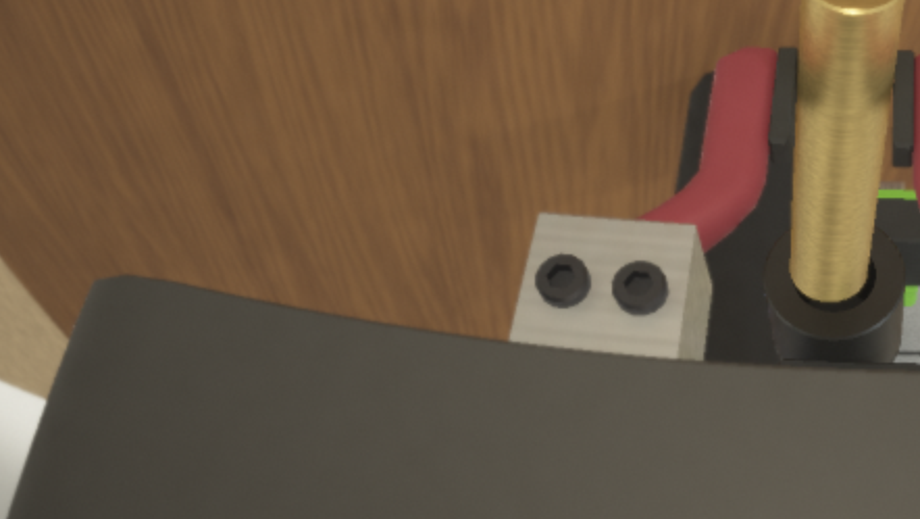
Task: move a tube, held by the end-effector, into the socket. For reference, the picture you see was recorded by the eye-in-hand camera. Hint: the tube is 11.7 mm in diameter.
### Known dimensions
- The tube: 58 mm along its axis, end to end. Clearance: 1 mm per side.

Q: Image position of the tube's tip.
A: (828, 269)
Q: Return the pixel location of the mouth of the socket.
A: (834, 274)
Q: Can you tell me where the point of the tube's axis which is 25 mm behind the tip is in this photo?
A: (837, 166)
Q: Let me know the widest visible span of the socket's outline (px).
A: 84 px
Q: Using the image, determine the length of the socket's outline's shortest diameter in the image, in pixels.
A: 73 px
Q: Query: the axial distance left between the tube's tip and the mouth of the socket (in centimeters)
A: 1.0 cm
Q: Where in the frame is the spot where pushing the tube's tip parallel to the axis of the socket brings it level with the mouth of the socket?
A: (830, 298)
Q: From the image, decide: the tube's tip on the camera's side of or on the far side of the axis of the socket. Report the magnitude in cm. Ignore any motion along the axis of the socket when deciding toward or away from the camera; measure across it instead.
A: camera's side, 0.4 cm
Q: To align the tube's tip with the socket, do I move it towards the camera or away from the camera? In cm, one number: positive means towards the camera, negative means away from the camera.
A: -0.4
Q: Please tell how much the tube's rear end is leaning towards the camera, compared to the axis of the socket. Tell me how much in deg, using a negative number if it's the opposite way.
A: -6
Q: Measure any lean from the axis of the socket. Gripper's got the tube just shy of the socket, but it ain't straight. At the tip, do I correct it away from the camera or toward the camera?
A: Away
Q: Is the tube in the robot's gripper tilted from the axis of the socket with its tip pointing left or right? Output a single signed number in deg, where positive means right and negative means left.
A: -5
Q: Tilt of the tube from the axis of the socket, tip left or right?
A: left
